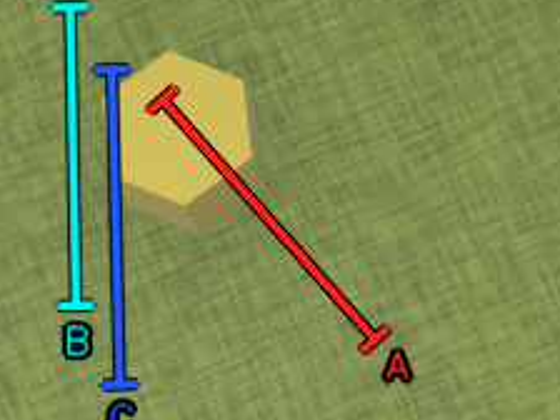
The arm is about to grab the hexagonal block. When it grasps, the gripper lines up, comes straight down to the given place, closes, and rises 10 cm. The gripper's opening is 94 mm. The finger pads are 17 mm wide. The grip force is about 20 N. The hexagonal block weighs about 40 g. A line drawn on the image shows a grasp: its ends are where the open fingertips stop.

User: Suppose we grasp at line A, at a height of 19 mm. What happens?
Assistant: A finger hits the hexagonal block on the way in.
